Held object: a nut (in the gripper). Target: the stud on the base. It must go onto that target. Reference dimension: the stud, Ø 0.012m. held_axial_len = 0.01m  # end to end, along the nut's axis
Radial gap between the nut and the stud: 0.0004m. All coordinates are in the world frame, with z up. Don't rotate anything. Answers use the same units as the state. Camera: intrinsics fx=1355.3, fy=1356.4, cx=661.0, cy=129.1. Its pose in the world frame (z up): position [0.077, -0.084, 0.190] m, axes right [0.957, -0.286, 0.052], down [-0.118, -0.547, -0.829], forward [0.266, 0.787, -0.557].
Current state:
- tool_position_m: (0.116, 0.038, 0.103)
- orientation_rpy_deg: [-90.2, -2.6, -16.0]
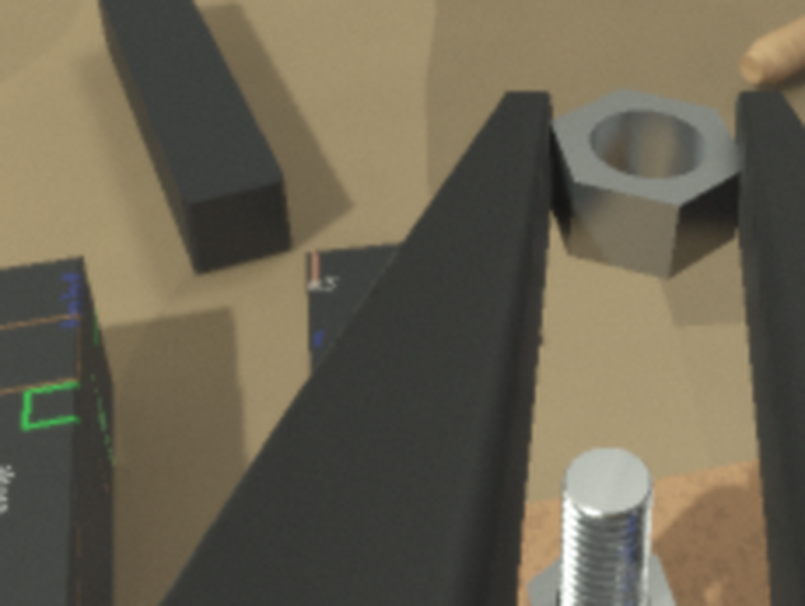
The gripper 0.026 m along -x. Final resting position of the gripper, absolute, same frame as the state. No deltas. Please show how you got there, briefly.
Now at (0.116, 0.038, 0.103)
Move by (-0.026, 0.000, 0.000)
x: 0.116 - 0.026 = 0.090
y: 0.038 + 0.000 = 0.038
z: 0.103 + 0.000 = 0.103
Answer: (0.090, 0.038, 0.103)

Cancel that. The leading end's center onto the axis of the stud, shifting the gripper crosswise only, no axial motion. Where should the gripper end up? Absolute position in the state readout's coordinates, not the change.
(0.113, 0.037, 0.103)
